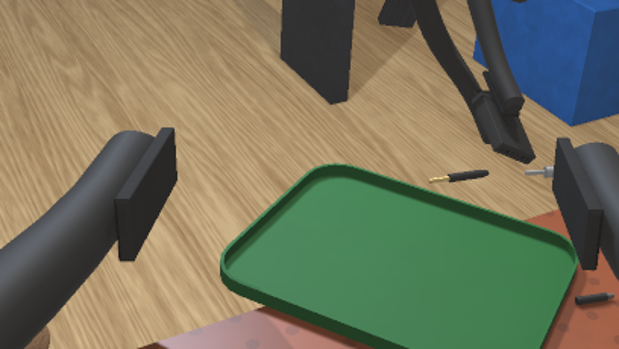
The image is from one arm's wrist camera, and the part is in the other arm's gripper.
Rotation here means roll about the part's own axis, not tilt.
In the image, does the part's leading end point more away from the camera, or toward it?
Toward

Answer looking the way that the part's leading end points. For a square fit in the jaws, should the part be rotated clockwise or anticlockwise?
Clockwise
